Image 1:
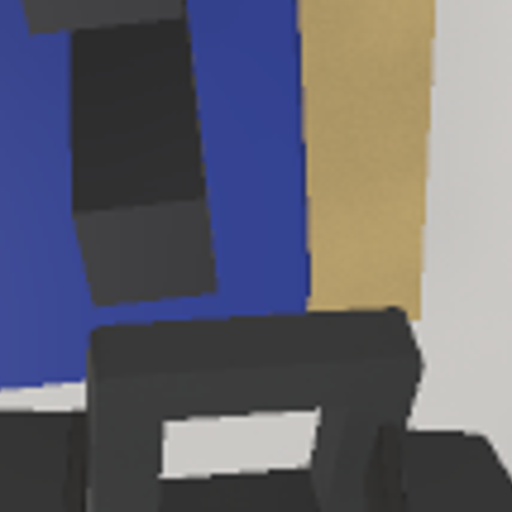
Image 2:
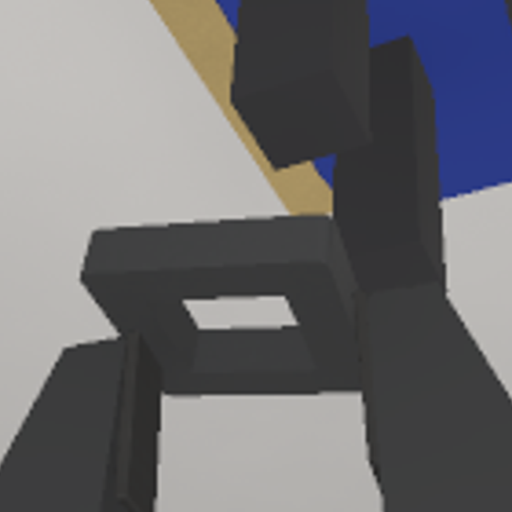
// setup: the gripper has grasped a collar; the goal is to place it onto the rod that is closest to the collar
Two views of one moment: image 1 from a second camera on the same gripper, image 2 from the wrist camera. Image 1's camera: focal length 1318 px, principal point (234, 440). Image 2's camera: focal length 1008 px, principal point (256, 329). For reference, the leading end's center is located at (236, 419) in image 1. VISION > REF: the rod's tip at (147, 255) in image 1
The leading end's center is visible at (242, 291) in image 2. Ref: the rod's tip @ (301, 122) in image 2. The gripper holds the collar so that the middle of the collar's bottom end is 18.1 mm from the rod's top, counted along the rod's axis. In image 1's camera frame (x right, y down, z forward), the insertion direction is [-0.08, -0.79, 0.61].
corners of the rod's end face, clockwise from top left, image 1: (71, 214), (206, 198), (218, 293), (93, 307)
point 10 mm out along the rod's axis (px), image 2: (298, 201)
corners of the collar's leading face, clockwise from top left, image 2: (87, 227), (332, 209), (379, 348), (172, 354)
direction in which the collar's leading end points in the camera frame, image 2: [0.13, -0.85, 0.51]
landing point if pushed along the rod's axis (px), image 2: (253, 143)
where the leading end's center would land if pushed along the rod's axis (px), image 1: (216, 239)
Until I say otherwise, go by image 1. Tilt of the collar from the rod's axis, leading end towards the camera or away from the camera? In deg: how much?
away, 1°
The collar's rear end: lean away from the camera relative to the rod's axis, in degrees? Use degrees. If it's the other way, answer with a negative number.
-1
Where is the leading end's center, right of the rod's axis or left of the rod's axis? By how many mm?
right, 5 mm
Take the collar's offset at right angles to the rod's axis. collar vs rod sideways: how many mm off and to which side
5 mm, right
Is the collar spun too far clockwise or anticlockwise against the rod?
clockwise
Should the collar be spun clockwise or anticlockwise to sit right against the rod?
anticlockwise
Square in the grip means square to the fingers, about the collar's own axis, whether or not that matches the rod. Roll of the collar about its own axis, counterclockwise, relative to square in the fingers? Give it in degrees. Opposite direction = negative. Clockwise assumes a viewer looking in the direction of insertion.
0
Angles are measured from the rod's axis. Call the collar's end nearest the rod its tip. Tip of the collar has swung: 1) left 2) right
1
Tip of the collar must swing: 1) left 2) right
2
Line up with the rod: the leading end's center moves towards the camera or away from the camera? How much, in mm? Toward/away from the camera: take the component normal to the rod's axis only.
away, 1 mm
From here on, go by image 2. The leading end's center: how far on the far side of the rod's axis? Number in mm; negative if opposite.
3
